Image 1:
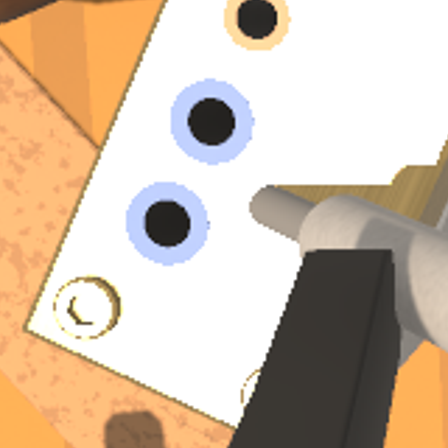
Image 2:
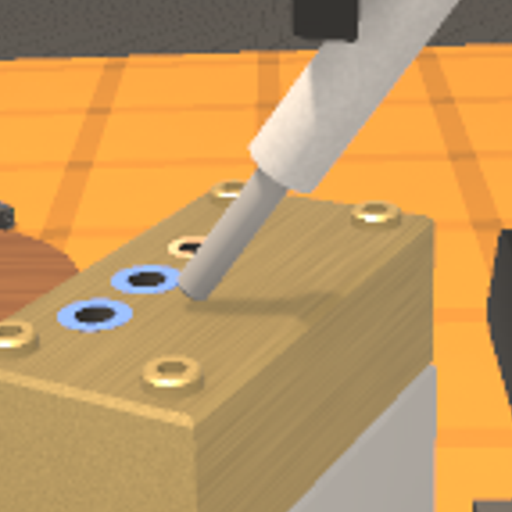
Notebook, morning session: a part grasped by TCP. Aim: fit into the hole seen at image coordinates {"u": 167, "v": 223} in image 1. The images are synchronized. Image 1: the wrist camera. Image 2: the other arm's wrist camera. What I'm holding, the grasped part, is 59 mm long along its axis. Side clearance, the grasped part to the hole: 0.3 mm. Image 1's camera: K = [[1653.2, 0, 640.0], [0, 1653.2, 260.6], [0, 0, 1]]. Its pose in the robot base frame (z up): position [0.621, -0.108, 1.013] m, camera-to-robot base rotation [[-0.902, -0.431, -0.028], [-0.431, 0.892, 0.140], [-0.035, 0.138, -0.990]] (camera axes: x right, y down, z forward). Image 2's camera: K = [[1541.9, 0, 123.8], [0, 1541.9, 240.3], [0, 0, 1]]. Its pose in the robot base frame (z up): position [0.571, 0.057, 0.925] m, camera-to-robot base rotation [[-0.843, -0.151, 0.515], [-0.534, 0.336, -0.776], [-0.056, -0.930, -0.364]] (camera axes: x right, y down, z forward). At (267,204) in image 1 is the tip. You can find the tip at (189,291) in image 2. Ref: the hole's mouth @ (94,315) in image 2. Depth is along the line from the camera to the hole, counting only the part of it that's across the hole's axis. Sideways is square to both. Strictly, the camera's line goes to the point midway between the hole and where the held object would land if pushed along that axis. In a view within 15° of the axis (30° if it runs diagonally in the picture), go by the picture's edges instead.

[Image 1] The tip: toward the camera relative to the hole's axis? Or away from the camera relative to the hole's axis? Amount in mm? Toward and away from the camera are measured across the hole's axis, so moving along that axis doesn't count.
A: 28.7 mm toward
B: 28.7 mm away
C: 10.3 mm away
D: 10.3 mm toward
D

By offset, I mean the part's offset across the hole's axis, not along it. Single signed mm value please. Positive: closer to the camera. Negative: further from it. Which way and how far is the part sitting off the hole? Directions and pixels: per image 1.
10.3

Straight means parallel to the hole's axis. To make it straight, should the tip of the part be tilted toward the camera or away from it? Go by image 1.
The tip should be tilted 32° toward the camera.

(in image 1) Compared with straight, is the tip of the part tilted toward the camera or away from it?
The tip is tilted 32° away from the camera.

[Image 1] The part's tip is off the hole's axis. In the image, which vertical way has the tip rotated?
Up

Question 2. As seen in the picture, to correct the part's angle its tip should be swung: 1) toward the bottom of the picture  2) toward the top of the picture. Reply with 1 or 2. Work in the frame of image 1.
1
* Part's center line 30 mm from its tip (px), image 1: (402,269)
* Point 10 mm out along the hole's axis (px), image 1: (132,236)
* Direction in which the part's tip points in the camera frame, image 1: [-0.55, -0.20, 0.81]
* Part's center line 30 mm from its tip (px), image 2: (349,77)
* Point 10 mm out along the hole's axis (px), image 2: (89,229)
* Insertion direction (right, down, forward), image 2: [0.06, 0.93, 0.36]
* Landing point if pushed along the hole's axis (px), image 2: (190,307)
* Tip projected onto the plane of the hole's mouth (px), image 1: (272,202)
